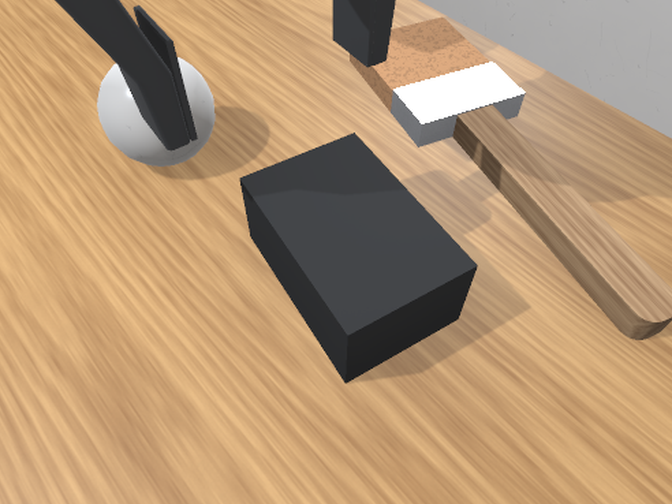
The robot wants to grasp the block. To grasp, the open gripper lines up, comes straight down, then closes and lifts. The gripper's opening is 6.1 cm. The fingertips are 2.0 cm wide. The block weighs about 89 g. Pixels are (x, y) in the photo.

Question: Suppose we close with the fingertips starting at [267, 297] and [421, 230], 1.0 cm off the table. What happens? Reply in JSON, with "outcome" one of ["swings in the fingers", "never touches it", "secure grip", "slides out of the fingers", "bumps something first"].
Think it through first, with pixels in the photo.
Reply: Way in: clear.
The fingers overlap it by 2.2 cm from their tips.
Width at the pads: 4.5 cm
Once gripped, the pads press on it head-on.
Weight: about 89 g
Center of mass: [350, 249], 0.0 cm horizontally from the middle of where it's gripped
The pads can hold that.
Answer: {"outcome": "secure grip"}
